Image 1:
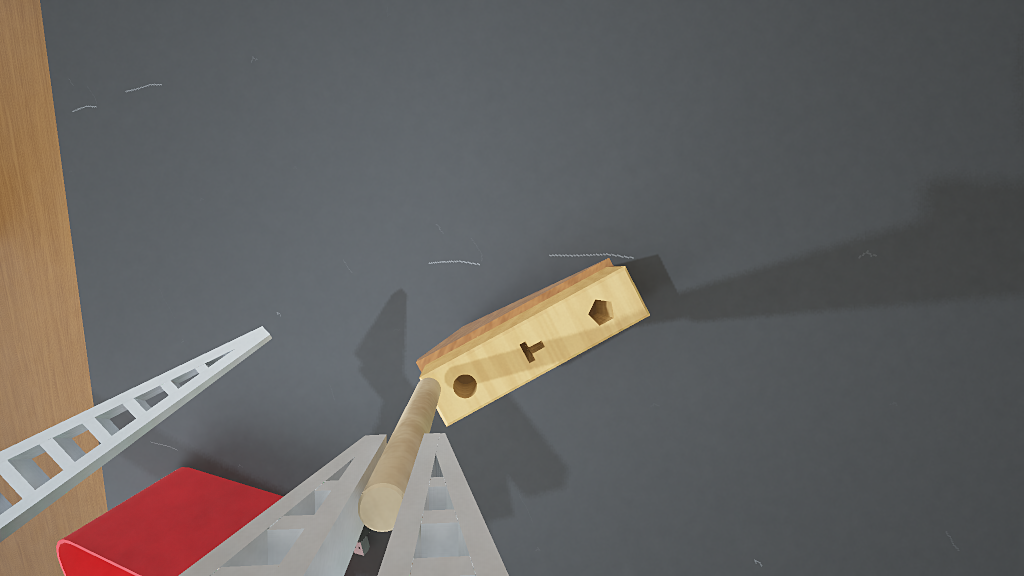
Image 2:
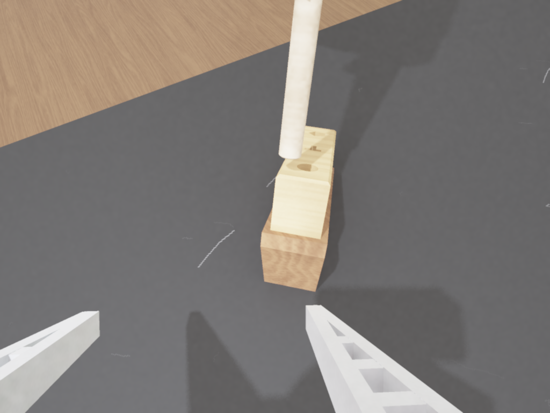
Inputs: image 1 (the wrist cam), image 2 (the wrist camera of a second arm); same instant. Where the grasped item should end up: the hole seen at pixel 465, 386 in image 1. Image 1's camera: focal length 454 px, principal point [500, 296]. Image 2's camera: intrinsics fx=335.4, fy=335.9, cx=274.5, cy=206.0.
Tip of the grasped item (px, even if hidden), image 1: [428, 389]
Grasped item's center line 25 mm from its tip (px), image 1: [420, 411]
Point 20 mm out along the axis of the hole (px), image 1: [464, 402]
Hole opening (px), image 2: [307, 167]
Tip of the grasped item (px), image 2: [289, 156]
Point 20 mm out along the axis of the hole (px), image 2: [315, 116]
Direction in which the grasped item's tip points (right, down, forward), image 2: [-0.09, 0.88, 0.46]
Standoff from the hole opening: 6.9 mm
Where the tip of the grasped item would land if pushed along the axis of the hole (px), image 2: [287, 173]
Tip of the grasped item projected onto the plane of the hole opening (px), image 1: [430, 384]
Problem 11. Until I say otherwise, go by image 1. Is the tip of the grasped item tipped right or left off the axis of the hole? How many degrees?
0.3 degrees right
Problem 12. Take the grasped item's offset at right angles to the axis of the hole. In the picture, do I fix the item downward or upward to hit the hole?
Fix it downward in the picture.
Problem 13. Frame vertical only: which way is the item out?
Toward the top
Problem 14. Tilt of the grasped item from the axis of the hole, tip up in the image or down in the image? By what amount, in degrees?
0.0 degrees
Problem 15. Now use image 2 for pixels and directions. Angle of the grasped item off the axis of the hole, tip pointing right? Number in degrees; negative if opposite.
0.2
